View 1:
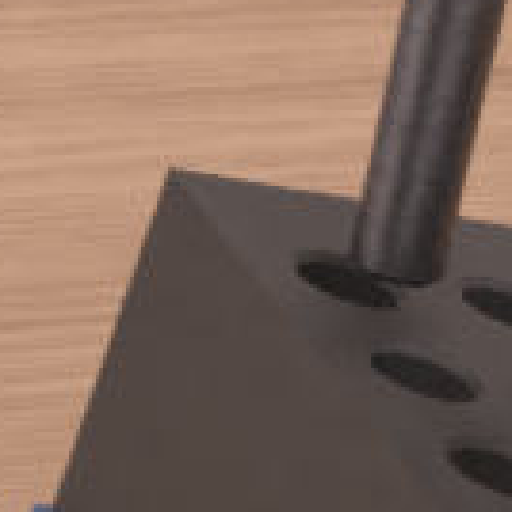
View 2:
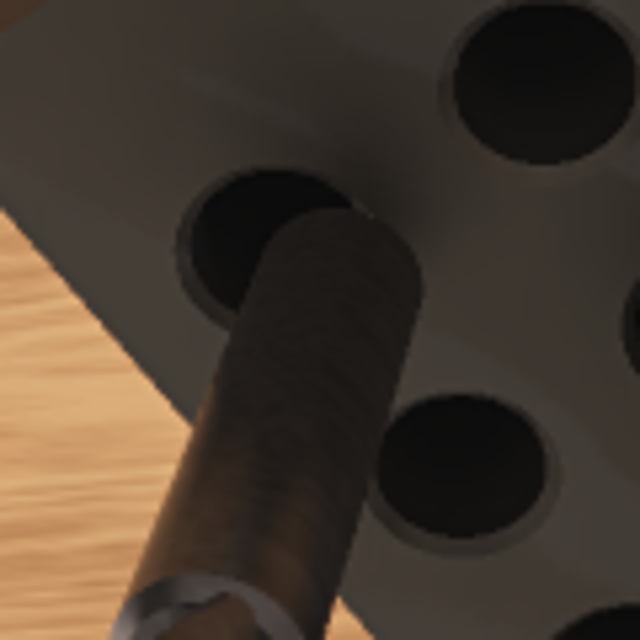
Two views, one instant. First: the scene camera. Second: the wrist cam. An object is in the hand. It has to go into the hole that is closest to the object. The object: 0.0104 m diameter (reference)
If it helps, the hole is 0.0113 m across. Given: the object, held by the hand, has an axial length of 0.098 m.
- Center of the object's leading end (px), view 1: [394, 273]
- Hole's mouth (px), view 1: [349, 279]
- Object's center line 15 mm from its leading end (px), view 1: [424, 140]
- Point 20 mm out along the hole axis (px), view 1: [410, 112]
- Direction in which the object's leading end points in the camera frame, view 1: [-0.27, 0.90, 0.35]
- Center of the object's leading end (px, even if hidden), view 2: [343, 275]
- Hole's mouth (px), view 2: [277, 255]
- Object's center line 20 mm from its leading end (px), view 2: [288, 434]
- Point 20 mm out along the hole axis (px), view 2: [263, 430]
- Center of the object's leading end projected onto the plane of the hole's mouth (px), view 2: [344, 255]
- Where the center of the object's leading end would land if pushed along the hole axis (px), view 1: [386, 294]

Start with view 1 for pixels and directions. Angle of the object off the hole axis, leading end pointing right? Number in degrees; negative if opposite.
7

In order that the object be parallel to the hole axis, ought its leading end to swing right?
No

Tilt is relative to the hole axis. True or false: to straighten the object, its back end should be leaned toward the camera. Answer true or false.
true

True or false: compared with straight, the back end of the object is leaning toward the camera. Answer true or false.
false

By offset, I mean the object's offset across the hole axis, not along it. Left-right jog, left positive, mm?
4.2 mm

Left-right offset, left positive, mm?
-4.2 mm
